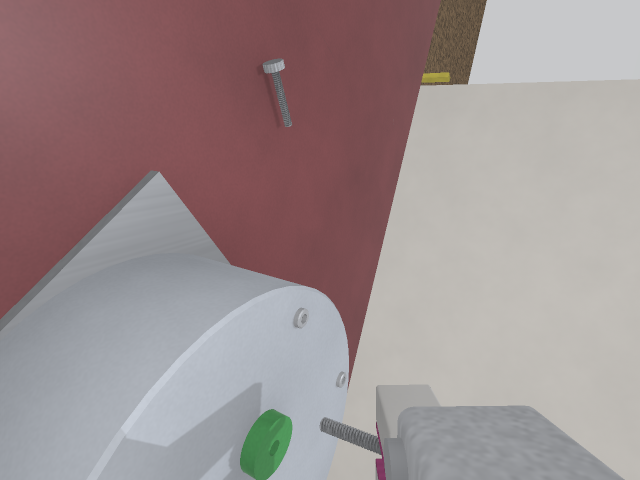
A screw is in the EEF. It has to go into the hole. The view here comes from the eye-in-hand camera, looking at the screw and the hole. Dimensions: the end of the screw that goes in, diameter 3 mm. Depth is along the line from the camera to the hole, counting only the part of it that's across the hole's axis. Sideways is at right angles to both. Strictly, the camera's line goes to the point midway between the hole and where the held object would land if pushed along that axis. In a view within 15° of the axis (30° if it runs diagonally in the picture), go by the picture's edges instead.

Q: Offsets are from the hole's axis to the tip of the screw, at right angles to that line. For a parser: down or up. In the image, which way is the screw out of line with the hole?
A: up
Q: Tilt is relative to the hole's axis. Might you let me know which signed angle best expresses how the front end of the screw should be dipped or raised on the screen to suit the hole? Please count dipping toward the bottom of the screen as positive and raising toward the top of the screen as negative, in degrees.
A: -3°
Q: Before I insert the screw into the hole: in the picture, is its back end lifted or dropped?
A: Lifted
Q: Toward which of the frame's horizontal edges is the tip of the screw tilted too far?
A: Toward the bottom edge
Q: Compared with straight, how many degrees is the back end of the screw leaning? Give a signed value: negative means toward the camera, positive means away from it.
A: -10°
